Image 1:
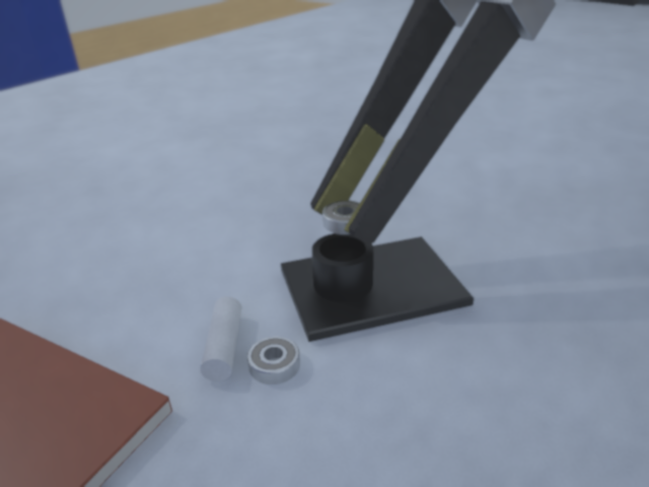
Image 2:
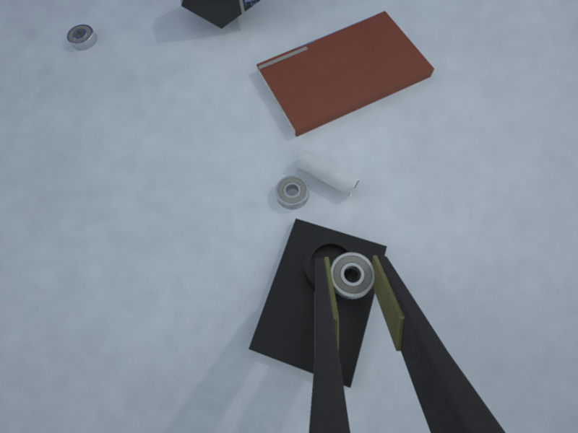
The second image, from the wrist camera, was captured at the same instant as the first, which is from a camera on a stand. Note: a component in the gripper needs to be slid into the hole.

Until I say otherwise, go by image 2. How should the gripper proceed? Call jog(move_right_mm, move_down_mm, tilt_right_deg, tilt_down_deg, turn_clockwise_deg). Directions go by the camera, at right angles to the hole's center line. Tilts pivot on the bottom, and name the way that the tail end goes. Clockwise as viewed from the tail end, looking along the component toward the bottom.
jog(-7.8, -7.4, 0, 0, 0)
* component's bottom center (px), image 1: [345, 222]
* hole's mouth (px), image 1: [342, 248]
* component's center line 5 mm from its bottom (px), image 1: [345, 212]
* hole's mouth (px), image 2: [331, 263]
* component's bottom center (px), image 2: [350, 276]
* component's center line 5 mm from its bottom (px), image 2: [352, 274]
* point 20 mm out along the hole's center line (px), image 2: [334, 253]
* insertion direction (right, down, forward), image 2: [0.05, 0.35, 0.93]
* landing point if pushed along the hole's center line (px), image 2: [349, 279]
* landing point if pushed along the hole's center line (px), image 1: [345, 235]
